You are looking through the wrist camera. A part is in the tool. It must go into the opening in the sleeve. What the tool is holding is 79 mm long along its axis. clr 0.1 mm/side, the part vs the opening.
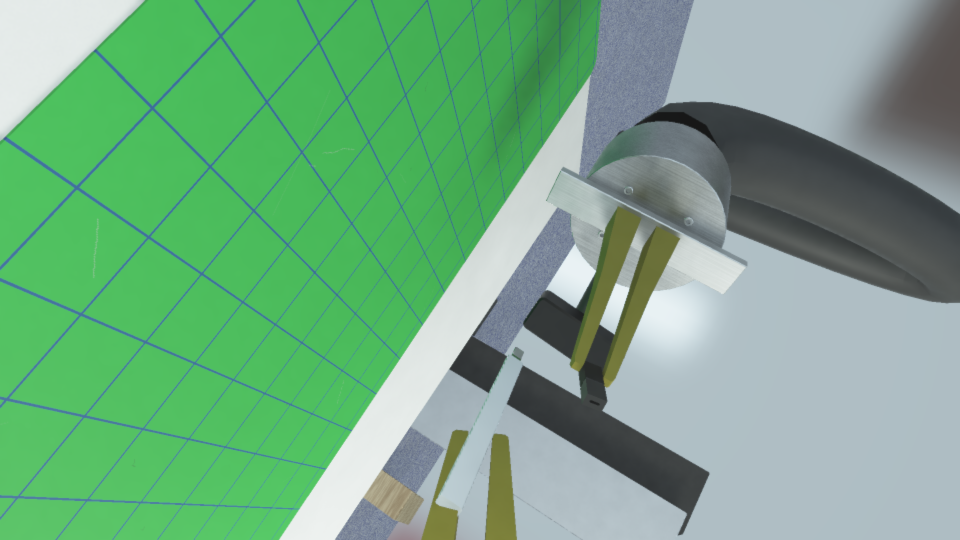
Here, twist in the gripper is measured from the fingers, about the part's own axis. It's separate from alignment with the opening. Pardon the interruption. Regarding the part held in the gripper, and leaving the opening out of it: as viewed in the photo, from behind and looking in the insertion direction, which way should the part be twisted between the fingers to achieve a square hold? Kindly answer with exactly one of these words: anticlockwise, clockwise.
anticlockwise

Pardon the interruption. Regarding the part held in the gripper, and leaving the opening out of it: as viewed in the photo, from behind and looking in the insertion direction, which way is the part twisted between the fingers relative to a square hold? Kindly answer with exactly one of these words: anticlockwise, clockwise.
clockwise

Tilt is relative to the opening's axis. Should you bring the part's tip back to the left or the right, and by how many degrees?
The left, 8.3°

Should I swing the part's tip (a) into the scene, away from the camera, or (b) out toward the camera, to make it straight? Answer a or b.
b

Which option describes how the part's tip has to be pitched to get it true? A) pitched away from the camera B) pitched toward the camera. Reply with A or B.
B

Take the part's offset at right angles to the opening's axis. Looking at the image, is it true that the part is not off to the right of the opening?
Yes

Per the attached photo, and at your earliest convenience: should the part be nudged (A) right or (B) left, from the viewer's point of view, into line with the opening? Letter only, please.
A

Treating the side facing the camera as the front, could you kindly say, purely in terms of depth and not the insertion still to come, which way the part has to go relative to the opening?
Toward the back
